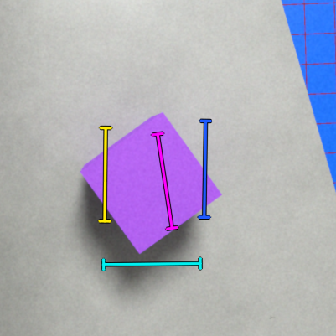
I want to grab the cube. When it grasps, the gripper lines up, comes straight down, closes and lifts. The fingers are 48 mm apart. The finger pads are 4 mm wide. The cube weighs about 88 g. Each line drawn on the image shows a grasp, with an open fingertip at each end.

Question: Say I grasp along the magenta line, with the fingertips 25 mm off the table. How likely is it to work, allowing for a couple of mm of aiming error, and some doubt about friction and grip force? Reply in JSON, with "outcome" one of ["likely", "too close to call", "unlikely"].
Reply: {"outcome": "unlikely"}
